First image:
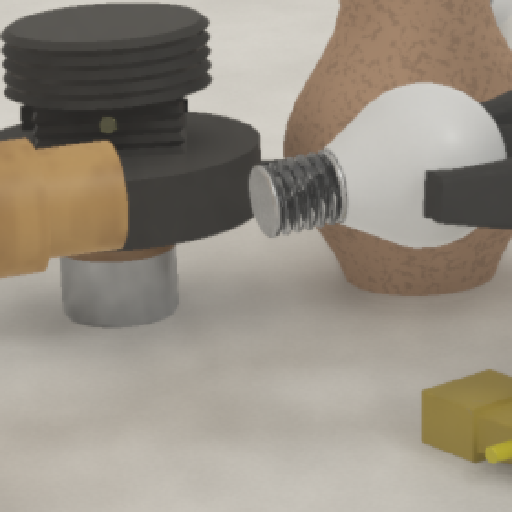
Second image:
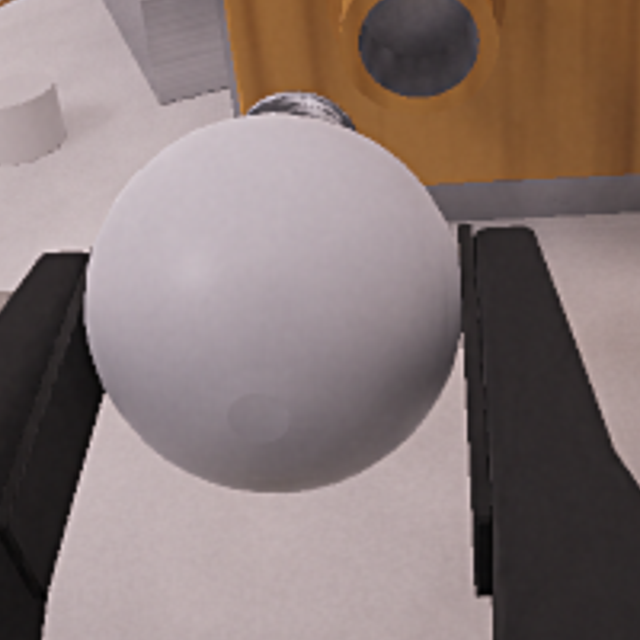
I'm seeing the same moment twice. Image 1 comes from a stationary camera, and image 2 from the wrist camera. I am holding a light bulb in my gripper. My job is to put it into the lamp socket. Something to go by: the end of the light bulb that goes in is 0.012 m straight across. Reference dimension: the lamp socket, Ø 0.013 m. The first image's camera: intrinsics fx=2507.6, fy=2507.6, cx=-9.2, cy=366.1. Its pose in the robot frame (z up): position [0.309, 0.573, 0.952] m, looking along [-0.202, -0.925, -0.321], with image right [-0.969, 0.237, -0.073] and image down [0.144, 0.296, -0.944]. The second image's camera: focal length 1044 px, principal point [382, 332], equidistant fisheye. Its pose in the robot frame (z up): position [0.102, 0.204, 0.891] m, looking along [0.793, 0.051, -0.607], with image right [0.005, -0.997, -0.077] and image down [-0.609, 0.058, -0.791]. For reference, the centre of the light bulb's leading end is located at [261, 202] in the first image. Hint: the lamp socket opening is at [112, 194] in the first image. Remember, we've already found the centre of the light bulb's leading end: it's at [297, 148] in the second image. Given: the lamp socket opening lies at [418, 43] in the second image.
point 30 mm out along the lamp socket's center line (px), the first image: [291, 170]
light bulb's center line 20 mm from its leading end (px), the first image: [380, 175]
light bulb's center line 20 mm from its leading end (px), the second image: [281, 253]
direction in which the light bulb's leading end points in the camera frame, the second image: [-0.01, -0.54, 0.84]
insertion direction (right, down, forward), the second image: [0.01, -0.61, 0.79]
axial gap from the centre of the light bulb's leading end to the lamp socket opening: 21 mm
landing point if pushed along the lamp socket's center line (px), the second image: [311, 61]
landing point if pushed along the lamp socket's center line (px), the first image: [134, 219]

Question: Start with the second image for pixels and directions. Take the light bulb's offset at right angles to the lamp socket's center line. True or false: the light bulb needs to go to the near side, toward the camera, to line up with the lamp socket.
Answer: True

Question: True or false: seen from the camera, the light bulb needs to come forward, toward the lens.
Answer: True

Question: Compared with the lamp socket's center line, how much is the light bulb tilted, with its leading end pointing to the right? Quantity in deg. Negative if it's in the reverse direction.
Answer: -1

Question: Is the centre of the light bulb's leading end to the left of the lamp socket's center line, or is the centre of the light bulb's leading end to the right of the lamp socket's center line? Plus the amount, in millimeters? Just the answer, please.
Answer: 11 mm left

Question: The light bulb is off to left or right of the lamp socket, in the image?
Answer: Left

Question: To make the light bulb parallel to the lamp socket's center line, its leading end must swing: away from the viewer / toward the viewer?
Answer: toward
